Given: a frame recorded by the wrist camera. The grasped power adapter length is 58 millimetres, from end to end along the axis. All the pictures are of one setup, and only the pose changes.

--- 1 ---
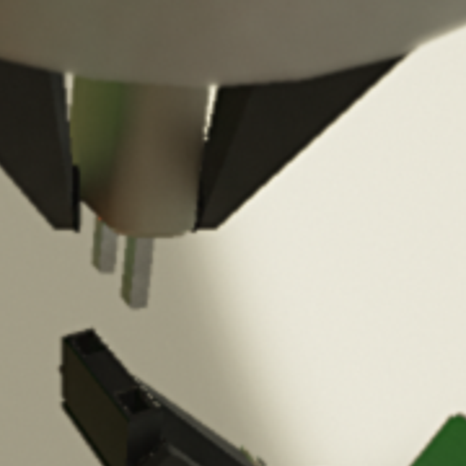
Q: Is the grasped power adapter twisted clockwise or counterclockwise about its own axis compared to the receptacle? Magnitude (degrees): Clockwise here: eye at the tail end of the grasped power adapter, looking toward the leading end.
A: clockwise, 11°
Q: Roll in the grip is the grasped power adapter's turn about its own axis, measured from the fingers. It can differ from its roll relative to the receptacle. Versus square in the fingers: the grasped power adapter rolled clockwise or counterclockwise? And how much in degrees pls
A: counterclockwise, 18°

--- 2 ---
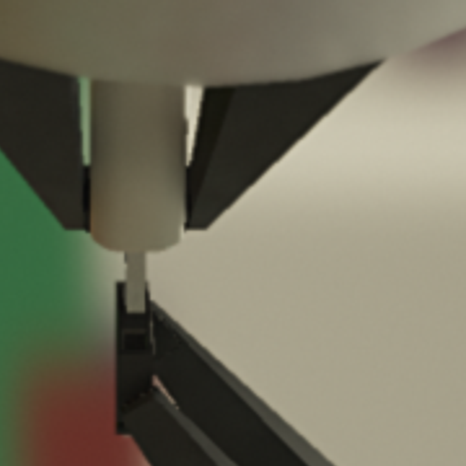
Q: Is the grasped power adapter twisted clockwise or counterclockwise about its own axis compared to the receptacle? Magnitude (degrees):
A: 0°
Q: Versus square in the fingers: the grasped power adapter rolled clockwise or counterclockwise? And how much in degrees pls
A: 0°

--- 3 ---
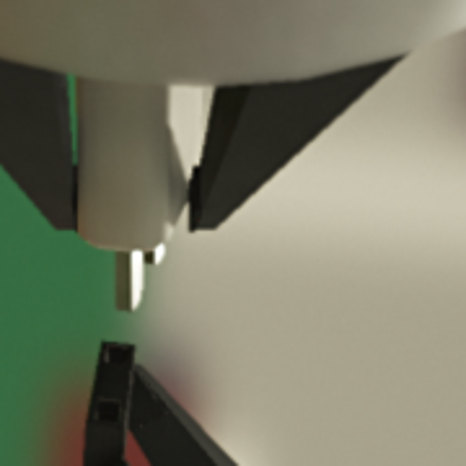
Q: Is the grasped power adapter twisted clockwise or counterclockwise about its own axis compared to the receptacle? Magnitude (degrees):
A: clockwise, 11°
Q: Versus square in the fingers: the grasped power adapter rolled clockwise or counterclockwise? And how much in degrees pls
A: clockwise, 16°

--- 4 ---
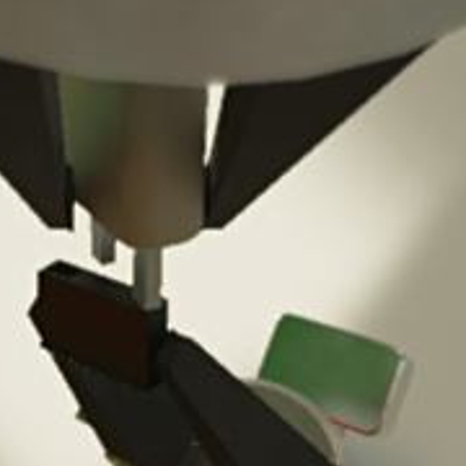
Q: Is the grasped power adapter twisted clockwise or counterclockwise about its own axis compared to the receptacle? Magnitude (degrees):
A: clockwise, 27°
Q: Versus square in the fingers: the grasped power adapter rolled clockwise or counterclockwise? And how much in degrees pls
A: counterclockwise, 26°

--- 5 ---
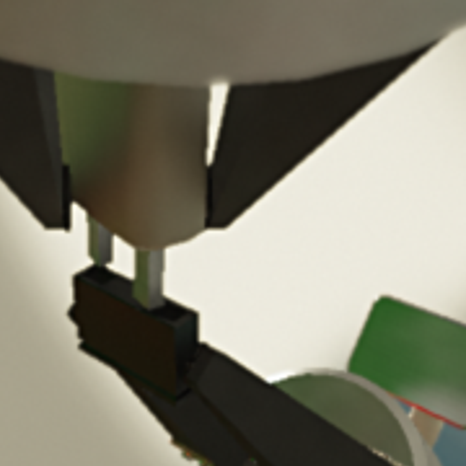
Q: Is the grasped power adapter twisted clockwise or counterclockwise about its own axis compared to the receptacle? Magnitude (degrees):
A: clockwise, 15°
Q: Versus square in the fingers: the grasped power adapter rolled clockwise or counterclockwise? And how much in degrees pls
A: counterclockwise, 29°

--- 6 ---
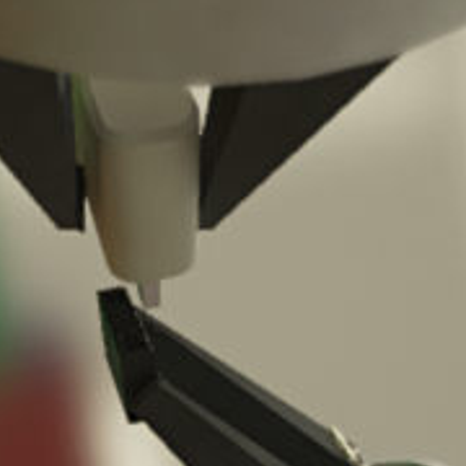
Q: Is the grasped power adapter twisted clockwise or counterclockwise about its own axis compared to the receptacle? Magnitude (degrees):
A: counterclockwise, 1°
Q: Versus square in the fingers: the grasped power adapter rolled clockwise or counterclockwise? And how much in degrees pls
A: counterclockwise, 13°

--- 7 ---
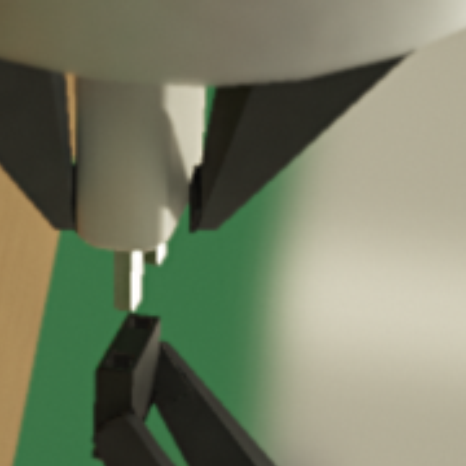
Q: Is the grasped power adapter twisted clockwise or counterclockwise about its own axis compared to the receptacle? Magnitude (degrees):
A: clockwise, 4°
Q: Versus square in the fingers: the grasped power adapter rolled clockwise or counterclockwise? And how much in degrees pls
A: clockwise, 17°

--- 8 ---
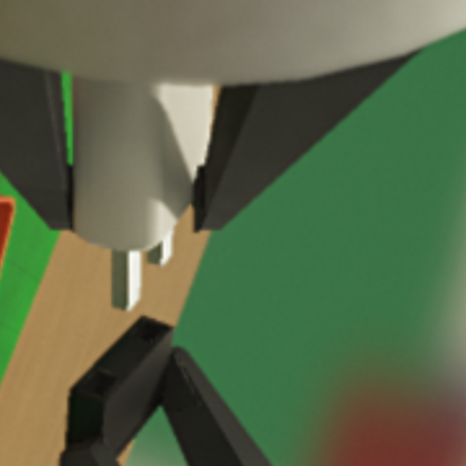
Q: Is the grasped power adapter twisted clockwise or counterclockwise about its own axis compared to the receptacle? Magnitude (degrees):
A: counterclockwise, 6°
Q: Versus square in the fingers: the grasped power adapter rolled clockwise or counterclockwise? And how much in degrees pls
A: clockwise, 22°
